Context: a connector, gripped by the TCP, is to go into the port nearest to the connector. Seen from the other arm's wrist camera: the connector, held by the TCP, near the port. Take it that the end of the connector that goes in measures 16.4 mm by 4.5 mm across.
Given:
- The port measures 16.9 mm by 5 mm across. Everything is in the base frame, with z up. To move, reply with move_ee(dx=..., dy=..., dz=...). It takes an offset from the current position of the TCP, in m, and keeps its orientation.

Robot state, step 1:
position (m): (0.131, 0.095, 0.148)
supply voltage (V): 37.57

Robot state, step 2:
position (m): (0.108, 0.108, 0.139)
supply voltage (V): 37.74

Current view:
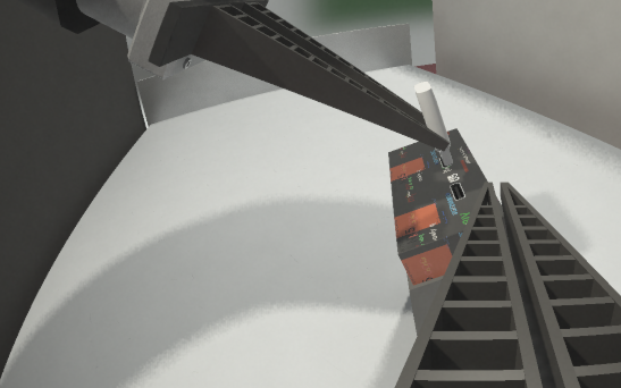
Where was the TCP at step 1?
(0.131, 0.095, 0.148)

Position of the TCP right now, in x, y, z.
(0.108, 0.108, 0.139)
